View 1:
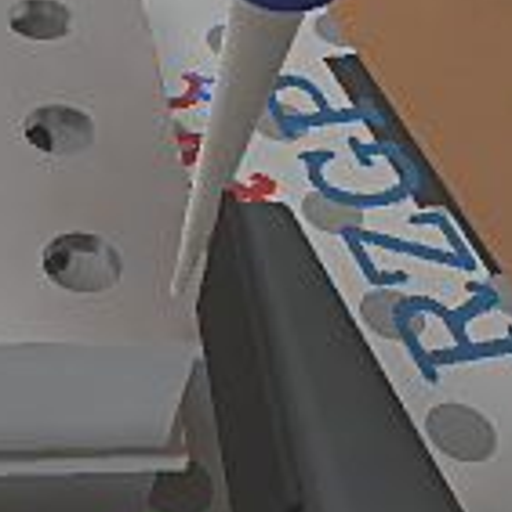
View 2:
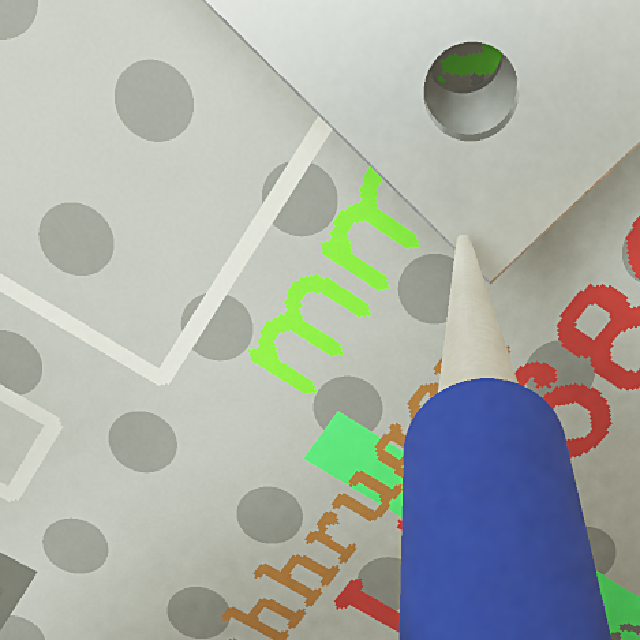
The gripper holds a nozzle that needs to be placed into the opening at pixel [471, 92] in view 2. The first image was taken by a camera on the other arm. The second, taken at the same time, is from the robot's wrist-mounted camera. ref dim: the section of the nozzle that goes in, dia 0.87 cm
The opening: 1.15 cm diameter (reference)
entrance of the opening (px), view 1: [82, 262]
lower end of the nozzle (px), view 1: [177, 292]
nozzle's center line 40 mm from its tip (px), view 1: [245, 77]
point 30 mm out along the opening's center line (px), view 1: [112, 113]
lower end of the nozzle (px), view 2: [463, 241]
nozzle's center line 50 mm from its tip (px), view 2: [481, 424]
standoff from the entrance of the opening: 0.74 cm
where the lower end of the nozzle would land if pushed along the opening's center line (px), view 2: [461, 223]
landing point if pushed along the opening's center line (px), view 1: [167, 325]
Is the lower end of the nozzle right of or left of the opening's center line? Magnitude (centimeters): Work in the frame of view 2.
left, 0.09 cm
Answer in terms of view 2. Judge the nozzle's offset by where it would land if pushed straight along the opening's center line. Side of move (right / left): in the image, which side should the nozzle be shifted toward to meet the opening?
Right
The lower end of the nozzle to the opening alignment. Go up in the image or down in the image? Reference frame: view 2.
up
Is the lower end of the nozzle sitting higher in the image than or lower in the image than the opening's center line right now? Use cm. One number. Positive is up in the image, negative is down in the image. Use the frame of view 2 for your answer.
-1.59
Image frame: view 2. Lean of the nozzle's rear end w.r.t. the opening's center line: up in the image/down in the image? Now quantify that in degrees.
down, 0.8°
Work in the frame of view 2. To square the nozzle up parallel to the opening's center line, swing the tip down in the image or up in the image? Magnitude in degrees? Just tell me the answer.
down, 0.8°
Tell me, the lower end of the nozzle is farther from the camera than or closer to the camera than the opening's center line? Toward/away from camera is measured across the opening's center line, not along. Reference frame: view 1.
closer
